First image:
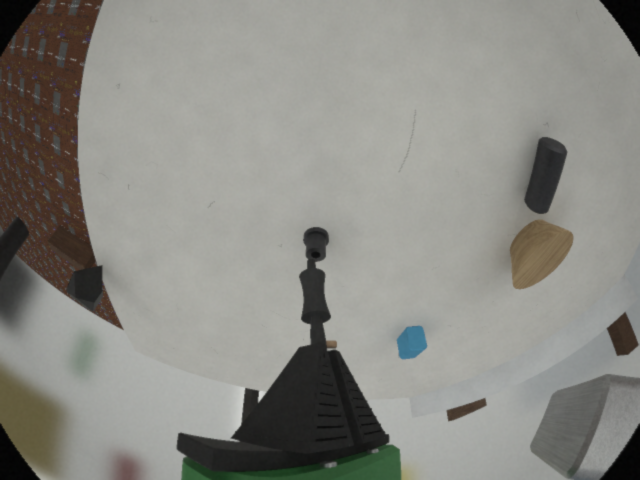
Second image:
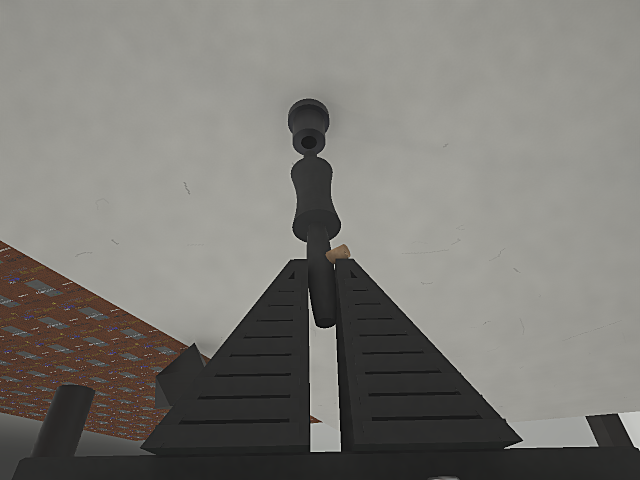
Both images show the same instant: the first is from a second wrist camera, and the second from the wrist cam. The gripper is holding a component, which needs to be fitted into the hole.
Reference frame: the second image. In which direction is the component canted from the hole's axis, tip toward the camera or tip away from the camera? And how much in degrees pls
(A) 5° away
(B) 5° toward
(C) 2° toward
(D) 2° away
A
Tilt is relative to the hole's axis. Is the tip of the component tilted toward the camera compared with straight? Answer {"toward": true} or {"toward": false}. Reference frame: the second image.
{"toward": false}
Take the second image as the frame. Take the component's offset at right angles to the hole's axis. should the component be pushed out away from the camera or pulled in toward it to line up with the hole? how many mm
pulled in toward the camera, 3.7 mm
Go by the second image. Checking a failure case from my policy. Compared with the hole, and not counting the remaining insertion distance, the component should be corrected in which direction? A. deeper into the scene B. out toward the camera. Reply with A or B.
B
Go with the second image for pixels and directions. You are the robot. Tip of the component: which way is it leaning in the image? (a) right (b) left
b
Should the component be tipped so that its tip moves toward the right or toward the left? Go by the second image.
Its tip should move toward the right.
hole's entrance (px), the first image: [315, 255]
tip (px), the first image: [311, 261]
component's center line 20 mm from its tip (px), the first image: [313, 289]
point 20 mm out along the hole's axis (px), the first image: [315, 282]
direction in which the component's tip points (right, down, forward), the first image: [-0.09, -0.68, 0.73]
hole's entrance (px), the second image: [308, 142]
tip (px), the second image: [310, 155]
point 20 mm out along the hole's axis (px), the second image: [309, 179]
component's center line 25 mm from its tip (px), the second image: [314, 199]
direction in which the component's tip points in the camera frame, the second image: [-0.06, -0.73, 0.68]
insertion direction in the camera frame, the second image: [-0.02, -0.79, 0.62]
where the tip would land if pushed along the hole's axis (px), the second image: [309, 150]
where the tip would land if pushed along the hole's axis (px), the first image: [311, 257]
